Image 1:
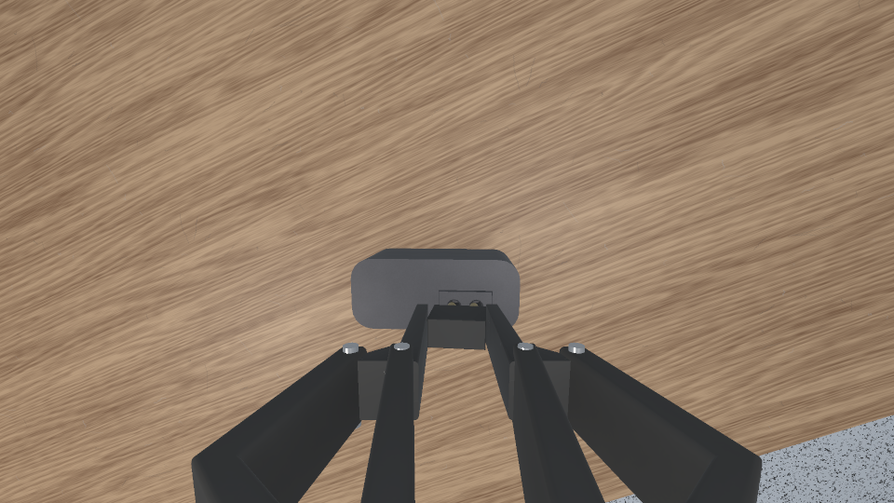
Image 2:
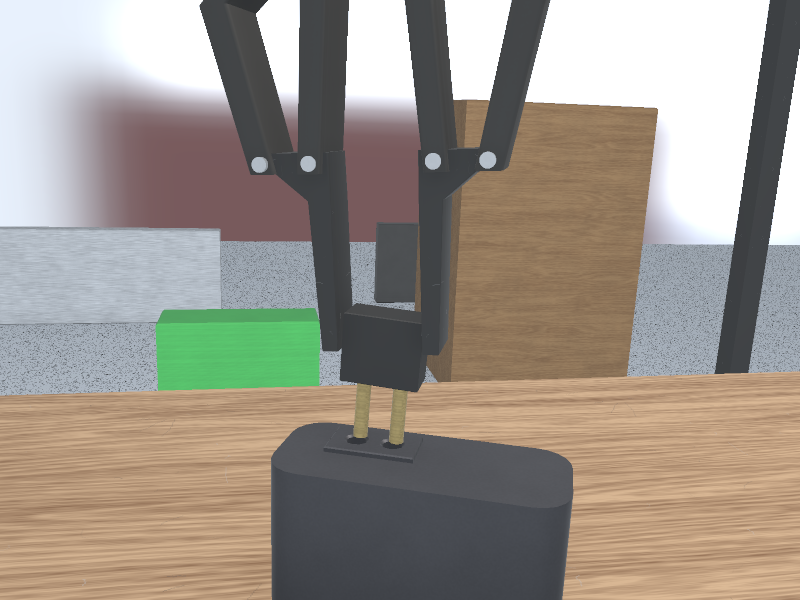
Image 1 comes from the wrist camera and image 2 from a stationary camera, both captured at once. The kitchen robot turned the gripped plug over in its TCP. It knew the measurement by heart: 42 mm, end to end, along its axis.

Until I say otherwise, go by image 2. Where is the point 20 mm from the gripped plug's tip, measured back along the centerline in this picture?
(382, 380)
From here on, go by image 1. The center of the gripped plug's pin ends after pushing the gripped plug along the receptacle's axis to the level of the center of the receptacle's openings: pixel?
(462, 306)
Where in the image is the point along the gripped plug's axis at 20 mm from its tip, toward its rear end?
(460, 318)
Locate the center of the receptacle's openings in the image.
(465, 306)
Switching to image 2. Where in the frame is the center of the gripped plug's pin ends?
(378, 438)
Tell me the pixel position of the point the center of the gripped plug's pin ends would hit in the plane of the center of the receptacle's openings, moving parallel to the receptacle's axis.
(377, 442)
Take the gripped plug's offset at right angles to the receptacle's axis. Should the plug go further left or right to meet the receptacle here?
left
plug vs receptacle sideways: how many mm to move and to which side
1.2 mm, left
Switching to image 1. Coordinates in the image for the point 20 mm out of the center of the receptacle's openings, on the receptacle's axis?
(464, 318)
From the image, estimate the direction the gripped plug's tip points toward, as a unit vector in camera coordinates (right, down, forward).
[0.11, -0.15, 0.98]
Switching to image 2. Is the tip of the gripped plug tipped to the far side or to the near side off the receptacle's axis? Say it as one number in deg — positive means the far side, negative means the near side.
1
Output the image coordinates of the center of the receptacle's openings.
(374, 441)
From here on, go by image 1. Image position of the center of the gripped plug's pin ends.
(462, 306)
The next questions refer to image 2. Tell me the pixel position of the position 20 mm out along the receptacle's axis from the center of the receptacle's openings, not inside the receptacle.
(376, 383)
